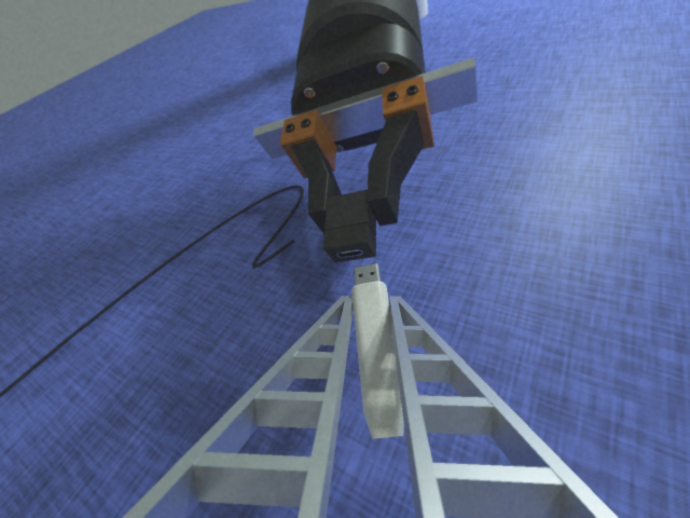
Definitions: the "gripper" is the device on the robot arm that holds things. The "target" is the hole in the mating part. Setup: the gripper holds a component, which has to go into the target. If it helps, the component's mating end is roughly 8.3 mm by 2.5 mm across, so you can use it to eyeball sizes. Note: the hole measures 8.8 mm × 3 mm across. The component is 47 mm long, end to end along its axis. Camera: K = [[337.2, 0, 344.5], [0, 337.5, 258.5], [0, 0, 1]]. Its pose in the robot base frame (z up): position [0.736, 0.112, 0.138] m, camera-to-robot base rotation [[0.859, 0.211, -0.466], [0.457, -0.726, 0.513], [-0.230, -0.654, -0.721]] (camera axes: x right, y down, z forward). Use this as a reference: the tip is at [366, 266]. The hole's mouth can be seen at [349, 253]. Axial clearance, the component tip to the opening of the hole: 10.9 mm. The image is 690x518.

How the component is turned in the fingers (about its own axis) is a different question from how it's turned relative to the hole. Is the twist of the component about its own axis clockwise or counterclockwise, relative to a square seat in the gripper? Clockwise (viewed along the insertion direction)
counterclockwise

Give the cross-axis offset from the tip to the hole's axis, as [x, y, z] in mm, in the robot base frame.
[-8.2, -1.2, -9.3]

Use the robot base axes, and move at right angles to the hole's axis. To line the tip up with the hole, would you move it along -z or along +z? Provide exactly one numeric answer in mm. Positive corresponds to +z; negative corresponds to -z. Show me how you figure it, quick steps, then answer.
Move right ≈ -5.6 mm, along [0.88, 0.41, -0.23]
Move to the far side ≈ 11.1 mm, along [-0.29, 0.10, -0.95]
z: -5.6 × -0.23 + 11.1 × -0.95 = -9.3 mm
Answer: -9.3

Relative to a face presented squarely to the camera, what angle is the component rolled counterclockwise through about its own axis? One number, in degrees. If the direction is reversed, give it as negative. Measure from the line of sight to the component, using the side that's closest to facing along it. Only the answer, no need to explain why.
8

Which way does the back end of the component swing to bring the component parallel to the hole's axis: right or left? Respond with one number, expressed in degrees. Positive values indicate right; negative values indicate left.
-7

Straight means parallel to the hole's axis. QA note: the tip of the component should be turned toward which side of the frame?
Right

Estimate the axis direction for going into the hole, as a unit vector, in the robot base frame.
[-0.37, 0.91, 0.21]

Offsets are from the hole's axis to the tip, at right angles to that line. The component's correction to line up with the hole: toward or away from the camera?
Away

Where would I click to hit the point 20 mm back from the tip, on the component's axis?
[374, 328]

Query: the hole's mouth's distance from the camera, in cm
12.1 cm

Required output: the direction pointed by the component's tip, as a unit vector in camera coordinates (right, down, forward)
[-0.08, -0.87, 0.48]

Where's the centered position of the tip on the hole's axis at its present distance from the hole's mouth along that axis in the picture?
[348, 281]

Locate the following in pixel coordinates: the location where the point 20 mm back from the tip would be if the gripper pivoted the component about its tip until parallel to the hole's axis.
[365, 328]

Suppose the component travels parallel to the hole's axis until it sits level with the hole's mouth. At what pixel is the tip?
[366, 237]

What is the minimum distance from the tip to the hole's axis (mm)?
12.5 mm
